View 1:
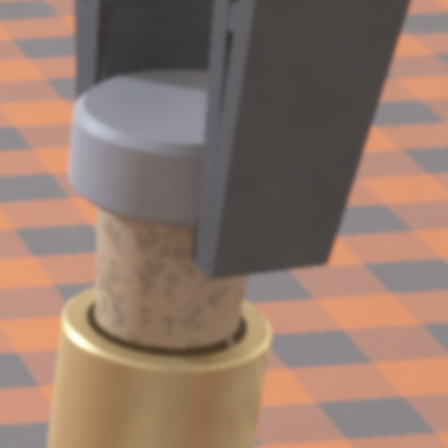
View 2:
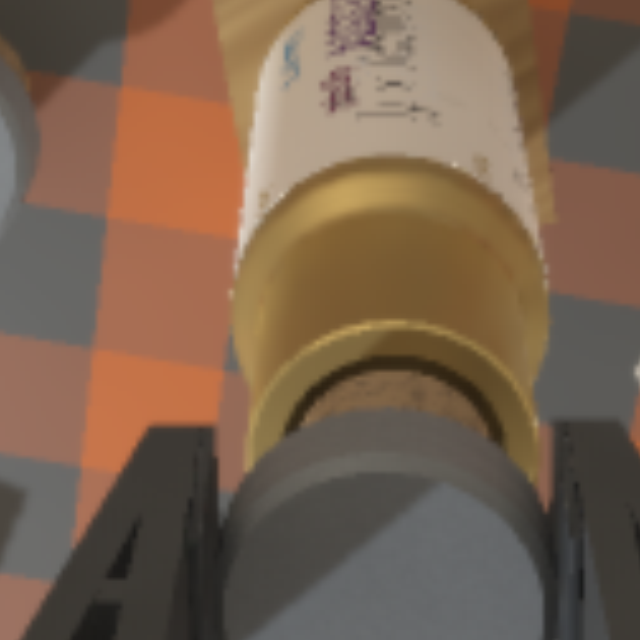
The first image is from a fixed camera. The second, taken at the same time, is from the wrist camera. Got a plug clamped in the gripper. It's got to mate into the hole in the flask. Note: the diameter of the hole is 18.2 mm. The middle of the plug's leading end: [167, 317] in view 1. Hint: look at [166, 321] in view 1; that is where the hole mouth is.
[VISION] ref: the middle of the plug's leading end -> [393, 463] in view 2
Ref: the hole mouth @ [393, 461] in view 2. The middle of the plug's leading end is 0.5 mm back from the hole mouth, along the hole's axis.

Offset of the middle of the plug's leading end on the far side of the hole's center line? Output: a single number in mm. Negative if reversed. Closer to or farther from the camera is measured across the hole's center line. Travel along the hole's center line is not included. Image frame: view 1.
0.0
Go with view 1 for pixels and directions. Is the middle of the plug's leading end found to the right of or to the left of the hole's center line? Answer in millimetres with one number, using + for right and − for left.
0.0
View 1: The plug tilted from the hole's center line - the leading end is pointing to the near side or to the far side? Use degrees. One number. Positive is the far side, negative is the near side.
-1
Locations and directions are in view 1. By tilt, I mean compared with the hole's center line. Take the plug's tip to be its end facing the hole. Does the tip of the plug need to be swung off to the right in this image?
No.
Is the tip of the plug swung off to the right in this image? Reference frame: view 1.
Yes.
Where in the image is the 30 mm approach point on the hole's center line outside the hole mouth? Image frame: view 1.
[200, 72]
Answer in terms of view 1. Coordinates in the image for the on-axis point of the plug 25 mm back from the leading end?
[188, 108]
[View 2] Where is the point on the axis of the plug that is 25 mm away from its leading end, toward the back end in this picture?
[383, 615]
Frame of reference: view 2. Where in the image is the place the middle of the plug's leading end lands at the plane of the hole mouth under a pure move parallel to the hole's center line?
[393, 461]
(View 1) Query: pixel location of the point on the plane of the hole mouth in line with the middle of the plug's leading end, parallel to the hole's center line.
[166, 321]
